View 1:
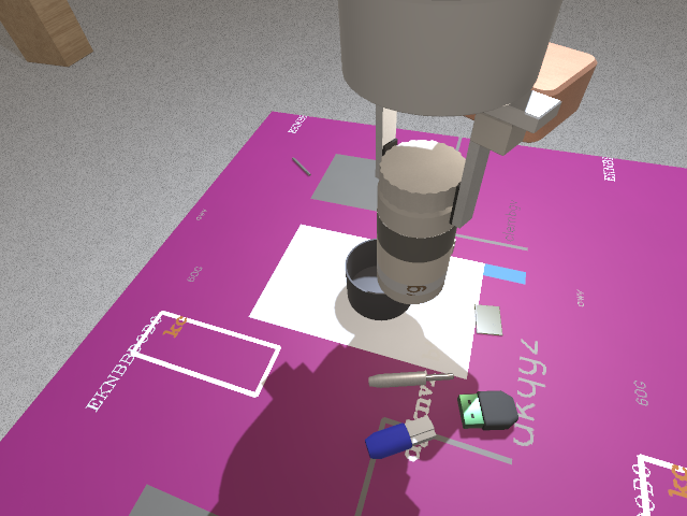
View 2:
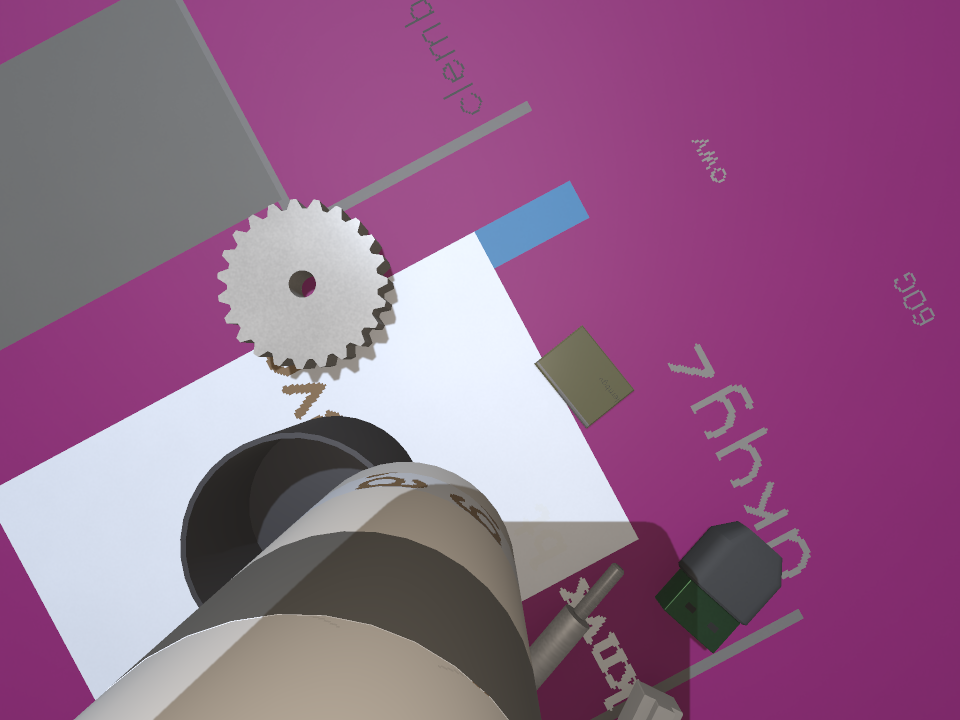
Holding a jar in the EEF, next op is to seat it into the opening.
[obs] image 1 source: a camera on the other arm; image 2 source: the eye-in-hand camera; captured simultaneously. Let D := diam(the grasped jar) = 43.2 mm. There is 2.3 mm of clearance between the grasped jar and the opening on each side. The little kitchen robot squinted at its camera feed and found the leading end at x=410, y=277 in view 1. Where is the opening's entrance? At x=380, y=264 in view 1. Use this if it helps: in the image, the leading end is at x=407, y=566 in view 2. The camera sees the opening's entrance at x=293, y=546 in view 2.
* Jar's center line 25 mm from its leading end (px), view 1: x=413, y=252
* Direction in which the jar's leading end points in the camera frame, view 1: [0.06, 0.64, 0.77]
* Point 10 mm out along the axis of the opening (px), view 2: x=275, y=564
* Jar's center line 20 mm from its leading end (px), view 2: x=389, y=617
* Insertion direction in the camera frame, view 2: [0.00, 0.00, 1.00]
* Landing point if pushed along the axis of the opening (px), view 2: x=413, y=547
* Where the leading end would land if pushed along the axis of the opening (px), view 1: x=409, y=287

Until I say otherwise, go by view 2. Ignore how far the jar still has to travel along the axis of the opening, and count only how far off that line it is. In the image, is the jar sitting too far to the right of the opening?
Yes

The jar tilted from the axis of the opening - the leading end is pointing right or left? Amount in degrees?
0°
